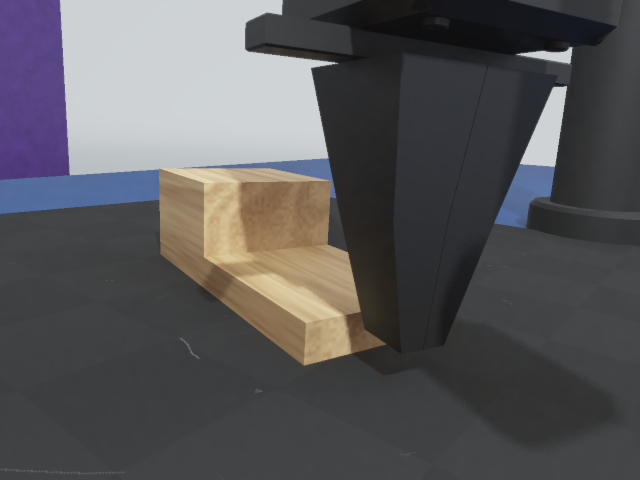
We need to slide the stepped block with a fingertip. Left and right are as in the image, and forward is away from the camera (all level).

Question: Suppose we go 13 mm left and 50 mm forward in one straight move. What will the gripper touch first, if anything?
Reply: The stepped block
